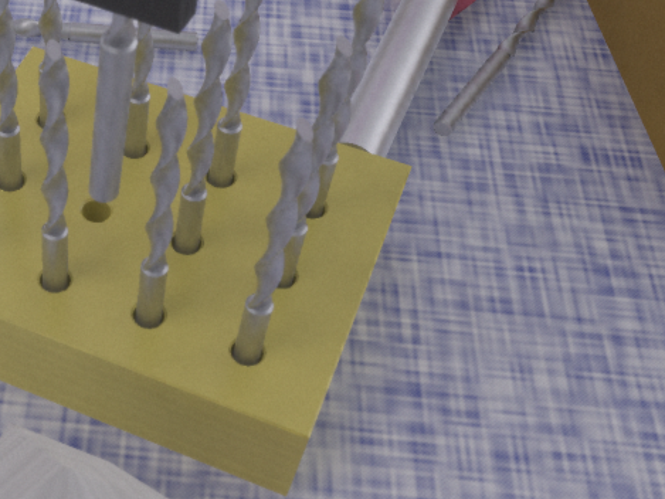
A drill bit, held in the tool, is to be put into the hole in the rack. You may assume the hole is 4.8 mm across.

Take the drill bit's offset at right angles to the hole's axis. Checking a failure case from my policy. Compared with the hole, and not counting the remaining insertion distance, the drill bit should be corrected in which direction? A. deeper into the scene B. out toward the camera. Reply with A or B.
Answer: A
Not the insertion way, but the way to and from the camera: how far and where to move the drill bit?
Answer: 22.9 mm farther from the camera
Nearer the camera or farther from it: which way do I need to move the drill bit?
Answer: Farther from it.
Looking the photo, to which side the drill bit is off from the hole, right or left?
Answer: Right
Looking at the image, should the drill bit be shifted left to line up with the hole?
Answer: Yes
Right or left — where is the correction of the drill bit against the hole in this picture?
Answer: Left
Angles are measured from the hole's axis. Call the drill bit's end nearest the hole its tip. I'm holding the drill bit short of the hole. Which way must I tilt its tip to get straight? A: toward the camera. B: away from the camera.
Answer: A
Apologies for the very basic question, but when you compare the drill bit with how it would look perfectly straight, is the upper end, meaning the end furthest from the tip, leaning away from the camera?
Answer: No
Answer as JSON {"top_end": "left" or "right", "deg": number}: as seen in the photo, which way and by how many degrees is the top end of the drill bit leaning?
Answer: {"top_end": "right", "deg": 2}
